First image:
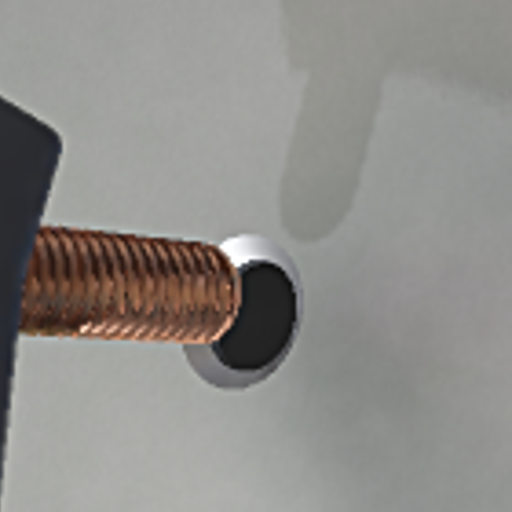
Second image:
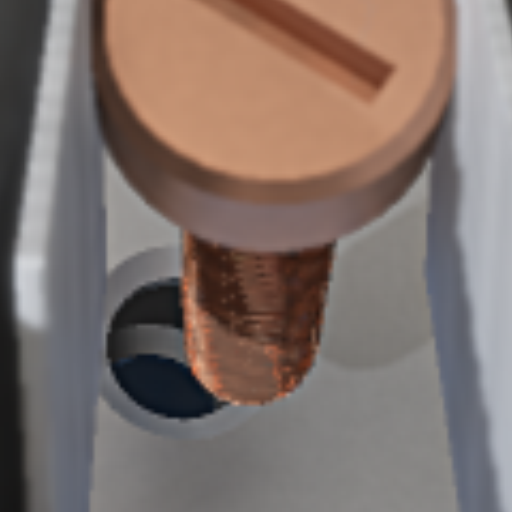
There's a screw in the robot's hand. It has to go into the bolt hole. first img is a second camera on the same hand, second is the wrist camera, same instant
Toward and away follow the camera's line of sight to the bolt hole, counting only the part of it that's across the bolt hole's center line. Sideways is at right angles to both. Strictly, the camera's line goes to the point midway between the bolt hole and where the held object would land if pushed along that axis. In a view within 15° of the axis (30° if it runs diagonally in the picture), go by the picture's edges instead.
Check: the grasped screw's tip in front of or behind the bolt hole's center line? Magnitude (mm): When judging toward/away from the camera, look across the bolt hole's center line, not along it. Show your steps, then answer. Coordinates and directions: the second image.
The second image: tip at (250, 342), bolt hole at (183, 340)
The first image: tip at (205, 293), bolt hole at (240, 311)
Let g be the gap along the axis, d the offset away from the second image's camera, and s the offset to the right in the second image
s ≈ 3.8 mm
In the second image it looks 1.4 mm out along the axis: 0.34 g + 0.94 d - 0.03 s = 1.4
In the first image it looks 3.0 mm out along the axis: 0.64 g + 0.43 d - 0.64 s = 3.0
Solving: g = 9.8 mm, d = -1.9 mm
=> 1.9 mm in front
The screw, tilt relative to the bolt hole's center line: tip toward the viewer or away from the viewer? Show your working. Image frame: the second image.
If it were straight, the screw would be seen about 21° from end-on
It's seen about 16° from end-on
Its tail end leans 21 - 16 = 5° toward the viewer, so its tip points away from the viewer
=> Away
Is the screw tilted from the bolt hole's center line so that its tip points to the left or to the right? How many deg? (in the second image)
6° right
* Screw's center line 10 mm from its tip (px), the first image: (110, 285)
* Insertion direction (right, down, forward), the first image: [0.55, 0.27, 0.79]
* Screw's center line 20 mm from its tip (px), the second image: (258, 234)
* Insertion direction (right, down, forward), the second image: [-0.15, 0.39, 0.91]
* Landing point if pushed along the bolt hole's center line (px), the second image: (226, 391)
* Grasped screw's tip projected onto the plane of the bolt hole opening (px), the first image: (280, 316)
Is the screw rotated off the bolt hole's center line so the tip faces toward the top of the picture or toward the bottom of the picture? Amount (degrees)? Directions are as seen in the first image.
8° up
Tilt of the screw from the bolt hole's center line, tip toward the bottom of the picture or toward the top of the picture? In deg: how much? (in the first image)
8° up
